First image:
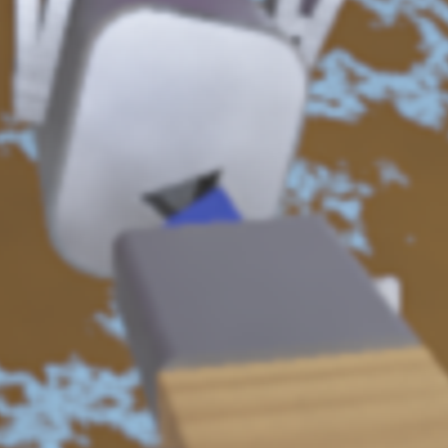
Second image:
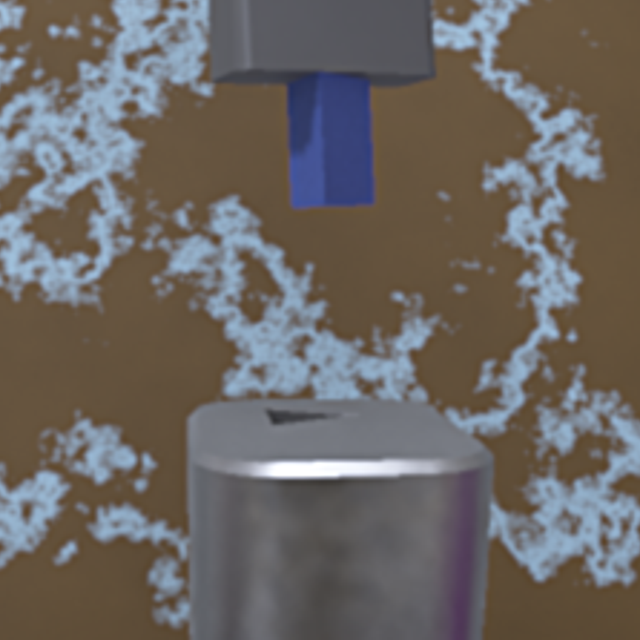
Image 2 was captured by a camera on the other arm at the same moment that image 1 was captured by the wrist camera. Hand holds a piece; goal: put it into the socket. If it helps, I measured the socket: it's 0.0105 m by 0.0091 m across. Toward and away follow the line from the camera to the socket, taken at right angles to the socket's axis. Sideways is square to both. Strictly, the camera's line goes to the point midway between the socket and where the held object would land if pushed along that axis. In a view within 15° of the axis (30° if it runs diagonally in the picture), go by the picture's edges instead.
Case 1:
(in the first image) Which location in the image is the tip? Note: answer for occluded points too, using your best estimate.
(199, 224)

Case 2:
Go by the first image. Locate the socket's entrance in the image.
(186, 206)

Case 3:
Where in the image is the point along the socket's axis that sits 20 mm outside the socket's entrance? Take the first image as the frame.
(211, 262)

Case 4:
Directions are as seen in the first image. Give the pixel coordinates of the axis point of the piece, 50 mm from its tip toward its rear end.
(311, 431)

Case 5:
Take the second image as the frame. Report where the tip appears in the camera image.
(330, 206)

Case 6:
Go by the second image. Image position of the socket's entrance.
(298, 414)

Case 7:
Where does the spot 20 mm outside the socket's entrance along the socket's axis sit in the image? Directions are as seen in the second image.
(298, 224)

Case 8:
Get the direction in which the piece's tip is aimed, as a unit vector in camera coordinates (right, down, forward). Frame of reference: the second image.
[0.04, 0.98, 0.17]

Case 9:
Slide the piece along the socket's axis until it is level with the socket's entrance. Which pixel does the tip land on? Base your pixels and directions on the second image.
(329, 422)

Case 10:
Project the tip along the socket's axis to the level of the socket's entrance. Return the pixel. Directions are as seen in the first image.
(174, 167)

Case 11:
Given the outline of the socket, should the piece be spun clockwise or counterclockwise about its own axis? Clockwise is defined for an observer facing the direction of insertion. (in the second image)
clockwise

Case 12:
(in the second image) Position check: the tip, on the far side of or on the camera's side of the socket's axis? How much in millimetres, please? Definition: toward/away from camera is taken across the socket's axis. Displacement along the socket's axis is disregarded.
camera's side, 4 mm

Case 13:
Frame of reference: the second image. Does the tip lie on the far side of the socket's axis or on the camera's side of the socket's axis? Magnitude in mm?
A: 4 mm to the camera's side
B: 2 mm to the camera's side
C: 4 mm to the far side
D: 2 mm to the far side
A
